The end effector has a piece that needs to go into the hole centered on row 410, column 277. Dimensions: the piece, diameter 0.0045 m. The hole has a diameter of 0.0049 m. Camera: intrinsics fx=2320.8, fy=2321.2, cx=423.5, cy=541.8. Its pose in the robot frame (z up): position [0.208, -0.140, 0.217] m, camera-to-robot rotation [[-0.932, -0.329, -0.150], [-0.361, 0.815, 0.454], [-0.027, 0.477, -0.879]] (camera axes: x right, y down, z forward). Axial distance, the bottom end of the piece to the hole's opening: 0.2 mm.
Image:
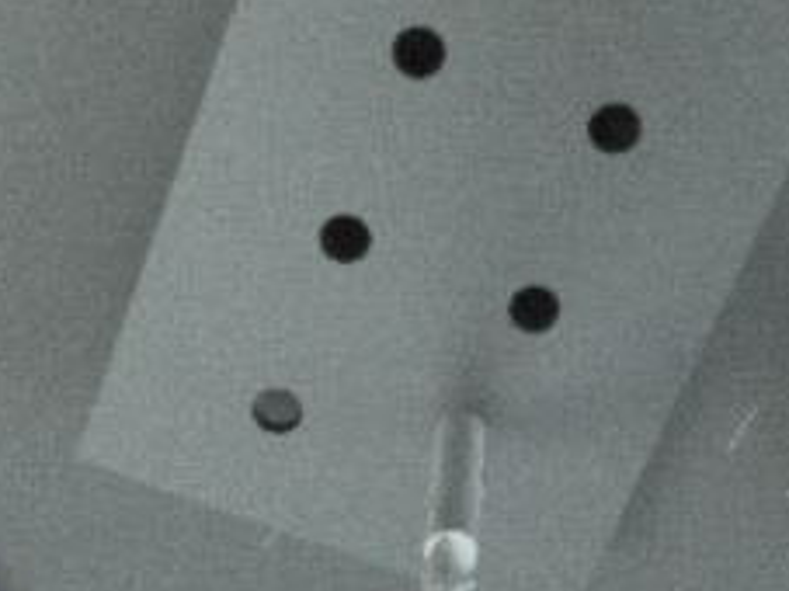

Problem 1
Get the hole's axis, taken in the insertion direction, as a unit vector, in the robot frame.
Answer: [0.00, 0.00, -1.00]

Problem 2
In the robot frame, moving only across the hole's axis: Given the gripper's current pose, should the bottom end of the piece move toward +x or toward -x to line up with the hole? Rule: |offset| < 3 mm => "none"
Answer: +x

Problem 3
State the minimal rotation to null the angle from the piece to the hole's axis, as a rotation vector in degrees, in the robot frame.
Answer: [0, -1, 0]

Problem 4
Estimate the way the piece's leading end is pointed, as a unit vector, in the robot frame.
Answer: [-0.02, -0.01, -1.00]

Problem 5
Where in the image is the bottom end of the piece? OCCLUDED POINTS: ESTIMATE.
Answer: (460, 429)

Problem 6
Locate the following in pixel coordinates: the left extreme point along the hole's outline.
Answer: (251, 408)

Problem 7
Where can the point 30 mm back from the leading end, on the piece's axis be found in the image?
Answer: (448, 583)

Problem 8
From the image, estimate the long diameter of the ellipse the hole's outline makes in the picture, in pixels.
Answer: 51 px

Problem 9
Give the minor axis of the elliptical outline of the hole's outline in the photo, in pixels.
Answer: 46 px

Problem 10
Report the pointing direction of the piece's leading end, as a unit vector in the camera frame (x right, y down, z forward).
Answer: [0.05, -0.48, 0.88]

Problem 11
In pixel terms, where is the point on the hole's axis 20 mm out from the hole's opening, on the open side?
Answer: (258, 507)

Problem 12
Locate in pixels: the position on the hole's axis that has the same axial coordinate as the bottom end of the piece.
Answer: (277, 411)

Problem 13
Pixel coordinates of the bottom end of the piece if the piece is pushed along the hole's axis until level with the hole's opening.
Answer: (460, 429)
